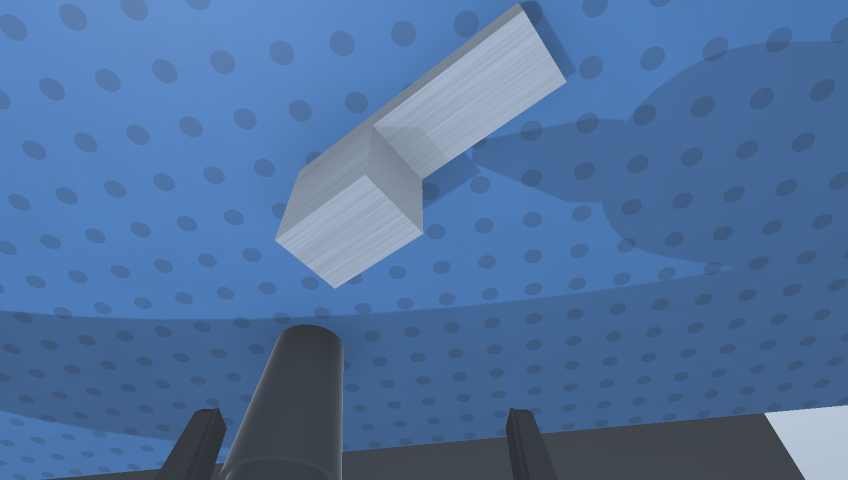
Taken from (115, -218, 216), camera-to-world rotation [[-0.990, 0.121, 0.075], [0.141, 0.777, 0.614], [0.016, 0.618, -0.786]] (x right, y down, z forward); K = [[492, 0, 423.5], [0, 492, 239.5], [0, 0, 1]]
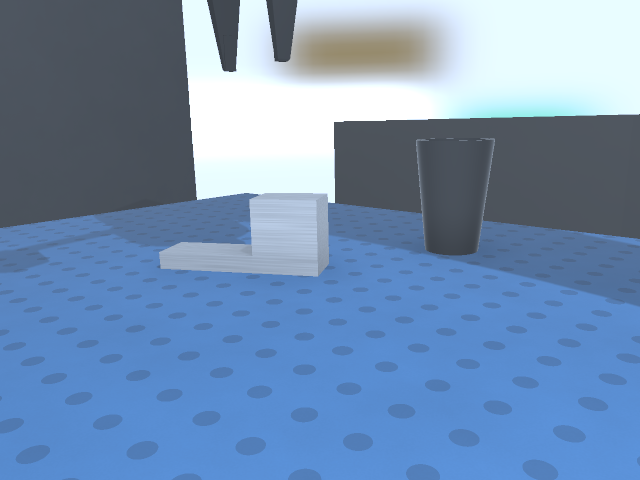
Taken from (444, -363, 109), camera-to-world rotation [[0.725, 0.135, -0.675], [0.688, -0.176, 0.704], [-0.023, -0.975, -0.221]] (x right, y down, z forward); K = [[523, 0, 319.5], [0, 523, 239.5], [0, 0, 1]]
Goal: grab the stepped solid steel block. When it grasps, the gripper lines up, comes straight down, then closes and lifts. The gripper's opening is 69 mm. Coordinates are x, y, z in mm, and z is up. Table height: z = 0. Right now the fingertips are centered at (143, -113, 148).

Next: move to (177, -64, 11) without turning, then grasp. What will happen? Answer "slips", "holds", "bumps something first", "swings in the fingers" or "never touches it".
slips
